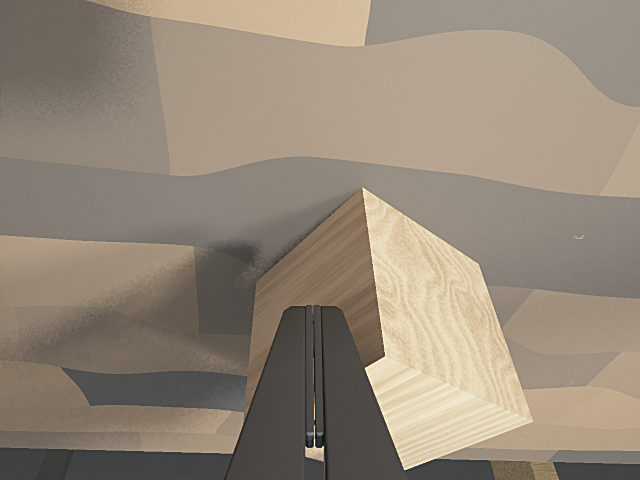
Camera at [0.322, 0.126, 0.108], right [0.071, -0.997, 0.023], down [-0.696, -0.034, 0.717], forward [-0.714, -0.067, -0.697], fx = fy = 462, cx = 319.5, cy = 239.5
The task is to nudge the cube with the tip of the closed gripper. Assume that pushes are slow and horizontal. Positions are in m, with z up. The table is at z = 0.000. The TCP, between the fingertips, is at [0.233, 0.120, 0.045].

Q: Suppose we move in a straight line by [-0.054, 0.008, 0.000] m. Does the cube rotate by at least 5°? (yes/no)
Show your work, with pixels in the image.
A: The push goes from [312, 313] to [277, 412].
In the image, it goes mostly down.
The center of mass is at [374, 341]. Projected to the push's height, it's at [379, 388].
The push's line passes left of the center of mass.
Pushing down, left of the center of mass, turns it counterclockwise.
Answer: yes

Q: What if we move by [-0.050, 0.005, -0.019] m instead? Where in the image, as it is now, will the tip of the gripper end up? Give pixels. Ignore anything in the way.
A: [289, 352]
